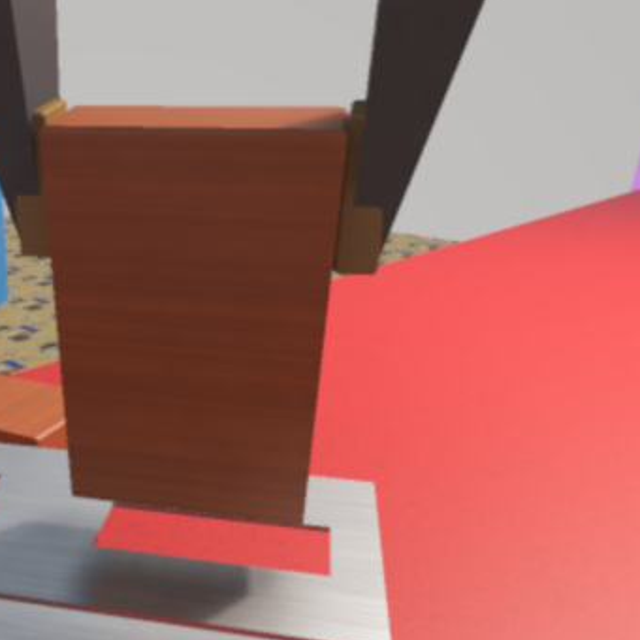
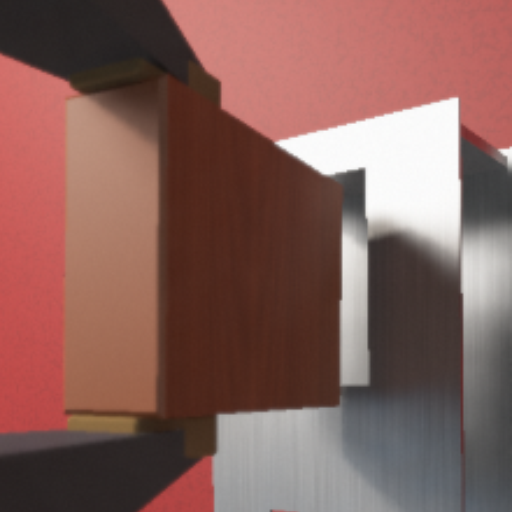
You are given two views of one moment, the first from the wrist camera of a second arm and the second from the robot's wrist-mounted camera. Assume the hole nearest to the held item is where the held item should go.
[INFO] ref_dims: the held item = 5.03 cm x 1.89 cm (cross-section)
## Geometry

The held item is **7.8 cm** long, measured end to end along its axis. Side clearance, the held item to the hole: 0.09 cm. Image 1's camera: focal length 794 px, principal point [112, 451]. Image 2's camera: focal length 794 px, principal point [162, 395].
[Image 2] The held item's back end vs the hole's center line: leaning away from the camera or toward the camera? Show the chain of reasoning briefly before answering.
If it were straight, the held item would be seen about 31° from end-on
It's seen about 22° from end-on
Its back end leans 31 - 22 = 9° toward the camera, so its leading end points away from the camera
Final answer: toward

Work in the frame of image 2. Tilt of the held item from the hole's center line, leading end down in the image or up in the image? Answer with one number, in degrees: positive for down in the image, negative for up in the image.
+2
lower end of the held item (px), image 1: [191, 488]
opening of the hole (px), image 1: [212, 535]
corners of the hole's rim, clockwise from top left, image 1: [113, 501], [330, 526], [330, 576], [91, 545]
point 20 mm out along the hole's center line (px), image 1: [217, 457]
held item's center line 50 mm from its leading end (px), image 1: [194, 275]
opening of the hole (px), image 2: [328, 280]
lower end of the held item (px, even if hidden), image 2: [303, 298]
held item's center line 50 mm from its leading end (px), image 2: [200, 273]
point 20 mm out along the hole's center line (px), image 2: [285, 271]
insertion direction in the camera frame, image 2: [0.64, -0.01, 0.76]
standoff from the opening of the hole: 11.7 mm
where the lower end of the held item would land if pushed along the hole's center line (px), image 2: [328, 302]
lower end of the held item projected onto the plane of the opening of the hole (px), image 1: [189, 532]
